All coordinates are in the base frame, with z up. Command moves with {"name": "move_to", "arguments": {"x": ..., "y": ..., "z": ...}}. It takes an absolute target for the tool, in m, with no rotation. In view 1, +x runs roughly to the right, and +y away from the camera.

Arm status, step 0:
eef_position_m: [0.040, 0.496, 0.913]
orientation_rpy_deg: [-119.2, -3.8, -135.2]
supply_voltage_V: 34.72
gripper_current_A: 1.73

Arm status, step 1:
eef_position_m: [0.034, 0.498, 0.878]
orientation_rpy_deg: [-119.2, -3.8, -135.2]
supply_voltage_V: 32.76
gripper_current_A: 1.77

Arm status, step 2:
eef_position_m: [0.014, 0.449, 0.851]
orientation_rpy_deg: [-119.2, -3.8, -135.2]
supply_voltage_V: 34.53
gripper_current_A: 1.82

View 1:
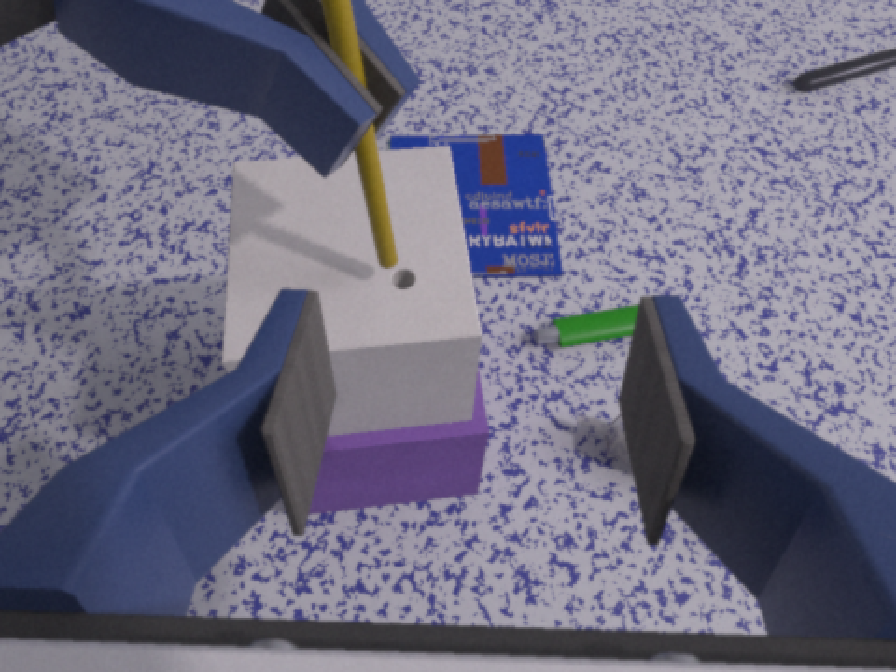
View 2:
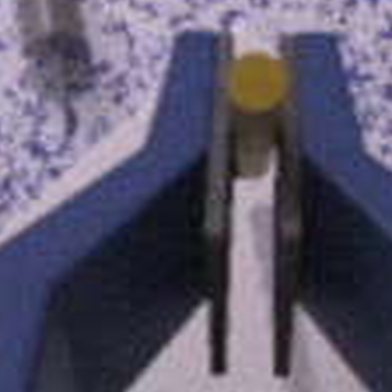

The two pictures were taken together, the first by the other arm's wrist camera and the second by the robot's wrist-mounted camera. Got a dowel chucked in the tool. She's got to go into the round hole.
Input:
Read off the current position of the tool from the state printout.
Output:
[0.014, 0.449, 0.851]

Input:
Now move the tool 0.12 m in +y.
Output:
{"name": "move_to", "arguments": {"x": 0.014, "y": 0.569, "z": 0.851}}

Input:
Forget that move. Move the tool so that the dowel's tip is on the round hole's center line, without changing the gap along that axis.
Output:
{"name": "move_to", "arguments": {"x": 0.017, "y": 0.449, "z": 0.851}}

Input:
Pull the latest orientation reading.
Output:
[-119.2, -3.8, -135.2]
